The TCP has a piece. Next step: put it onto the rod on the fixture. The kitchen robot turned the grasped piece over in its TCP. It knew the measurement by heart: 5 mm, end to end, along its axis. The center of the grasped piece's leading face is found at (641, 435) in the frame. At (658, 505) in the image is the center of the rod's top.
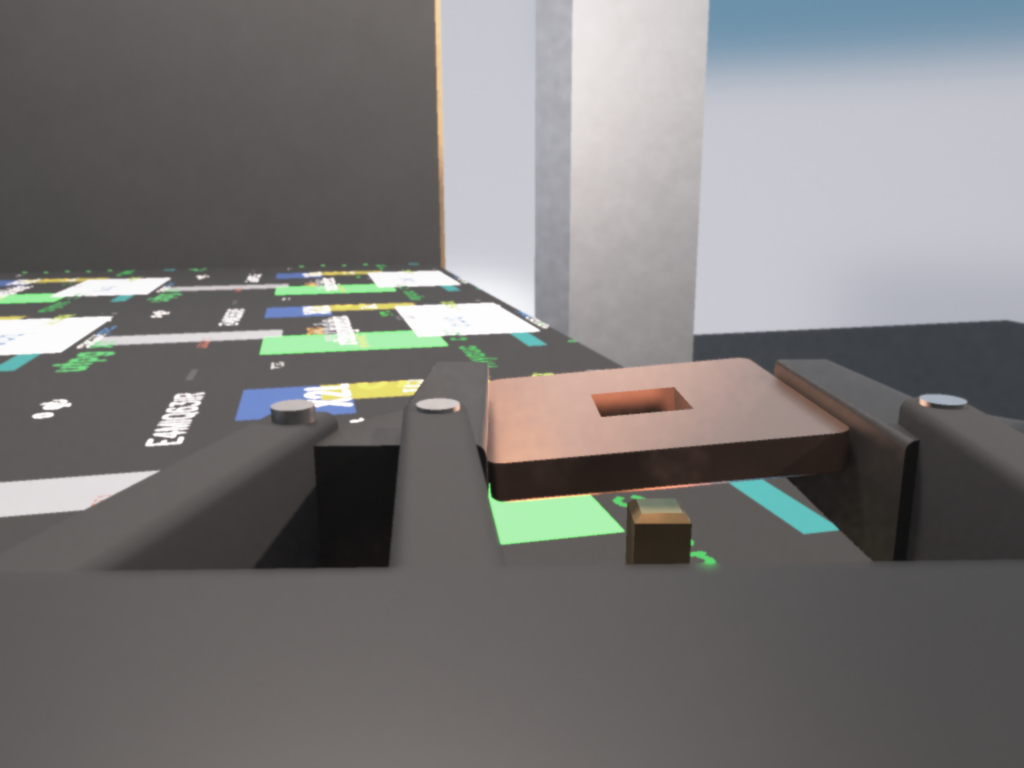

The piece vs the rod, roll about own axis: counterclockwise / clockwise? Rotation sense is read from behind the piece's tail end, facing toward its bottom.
counterclockwise
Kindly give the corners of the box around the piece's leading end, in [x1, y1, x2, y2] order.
[490, 386, 854, 504]
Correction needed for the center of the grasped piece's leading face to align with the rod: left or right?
right
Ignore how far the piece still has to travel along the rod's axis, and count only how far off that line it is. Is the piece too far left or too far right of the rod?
left
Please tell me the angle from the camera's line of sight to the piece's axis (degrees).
72 degrees
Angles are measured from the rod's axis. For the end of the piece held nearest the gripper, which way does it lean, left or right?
left
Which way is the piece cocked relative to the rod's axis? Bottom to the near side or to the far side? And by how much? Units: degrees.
far side, 1 degree
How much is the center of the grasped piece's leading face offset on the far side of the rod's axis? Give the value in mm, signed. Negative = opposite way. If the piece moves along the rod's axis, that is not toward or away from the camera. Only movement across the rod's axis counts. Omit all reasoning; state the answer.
-2.3
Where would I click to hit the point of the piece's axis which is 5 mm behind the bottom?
(639, 401)
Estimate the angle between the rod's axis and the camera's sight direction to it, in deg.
69 degrees
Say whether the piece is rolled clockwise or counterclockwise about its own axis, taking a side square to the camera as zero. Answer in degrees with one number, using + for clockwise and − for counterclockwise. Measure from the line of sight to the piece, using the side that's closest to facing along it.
-9
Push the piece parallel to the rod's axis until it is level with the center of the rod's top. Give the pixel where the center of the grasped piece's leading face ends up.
(638, 510)
